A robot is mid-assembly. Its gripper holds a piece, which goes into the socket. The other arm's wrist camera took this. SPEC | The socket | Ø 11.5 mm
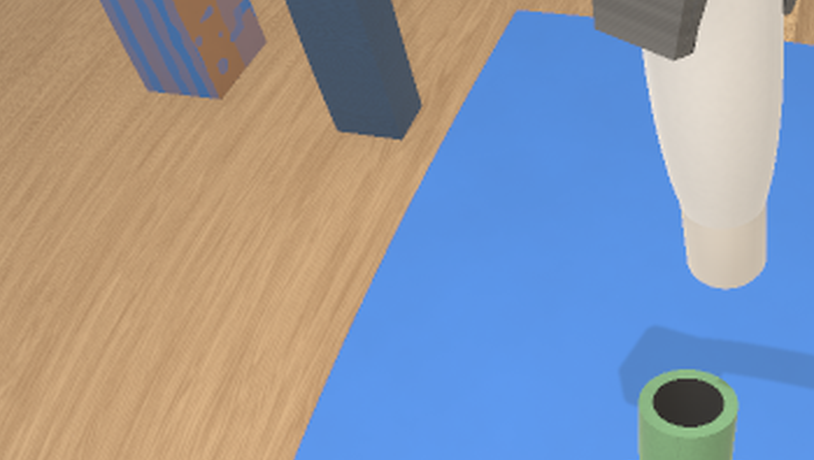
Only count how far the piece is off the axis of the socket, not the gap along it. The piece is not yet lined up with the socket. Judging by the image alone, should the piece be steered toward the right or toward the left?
Toward the left
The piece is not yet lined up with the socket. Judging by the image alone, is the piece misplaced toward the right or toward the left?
Toward the right
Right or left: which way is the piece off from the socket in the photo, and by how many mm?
Right, 4 mm
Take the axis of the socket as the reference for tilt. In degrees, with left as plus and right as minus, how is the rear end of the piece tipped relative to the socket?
+5°
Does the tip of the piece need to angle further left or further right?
Further left
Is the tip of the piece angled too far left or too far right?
Too far right
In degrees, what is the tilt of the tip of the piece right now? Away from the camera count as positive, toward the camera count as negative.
+18°
